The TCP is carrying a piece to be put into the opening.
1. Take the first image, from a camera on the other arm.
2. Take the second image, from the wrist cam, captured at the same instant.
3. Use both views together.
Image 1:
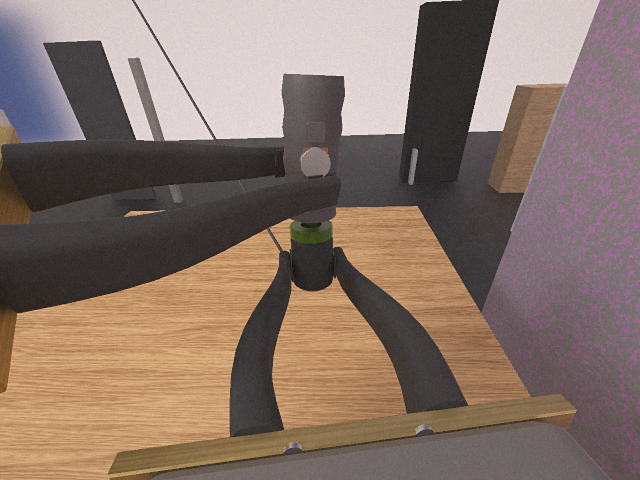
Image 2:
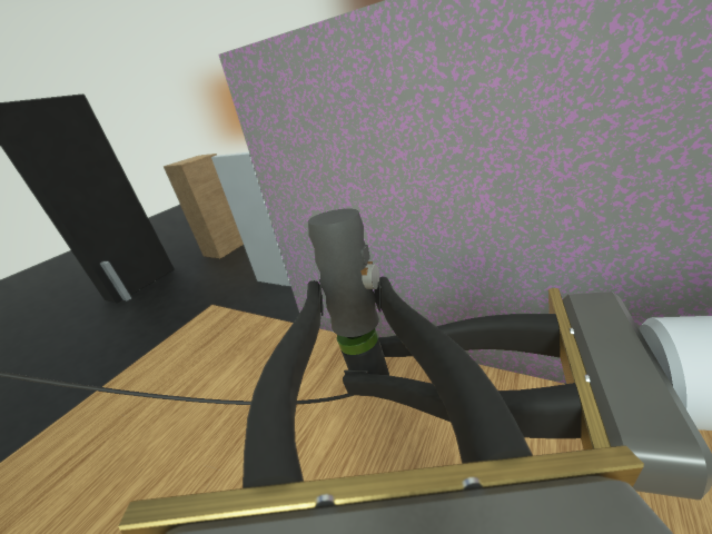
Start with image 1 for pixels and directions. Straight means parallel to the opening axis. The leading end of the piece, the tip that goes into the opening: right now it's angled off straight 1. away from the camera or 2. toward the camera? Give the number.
1
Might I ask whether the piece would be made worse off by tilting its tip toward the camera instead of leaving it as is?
No
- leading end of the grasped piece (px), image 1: [310, 220]
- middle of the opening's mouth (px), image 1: [311, 224]
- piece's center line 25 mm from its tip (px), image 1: [311, 178]
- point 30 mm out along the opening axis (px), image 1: [309, 172]
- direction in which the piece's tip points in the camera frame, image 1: [-0.04, 0.86, 0.52]
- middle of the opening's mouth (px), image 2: [355, 332]
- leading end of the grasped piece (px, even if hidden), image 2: [356, 329]
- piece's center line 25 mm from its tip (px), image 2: [349, 295]
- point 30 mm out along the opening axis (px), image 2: [341, 292]
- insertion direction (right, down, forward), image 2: [0.28, 0.86, 0.43]
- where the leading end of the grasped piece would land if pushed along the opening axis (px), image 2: [357, 333]
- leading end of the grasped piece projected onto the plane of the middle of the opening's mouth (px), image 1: [310, 225]
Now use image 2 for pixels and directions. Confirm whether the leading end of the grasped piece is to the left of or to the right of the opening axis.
right
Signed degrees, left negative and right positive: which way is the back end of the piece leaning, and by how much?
+6°
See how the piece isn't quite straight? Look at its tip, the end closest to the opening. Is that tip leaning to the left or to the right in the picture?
Left
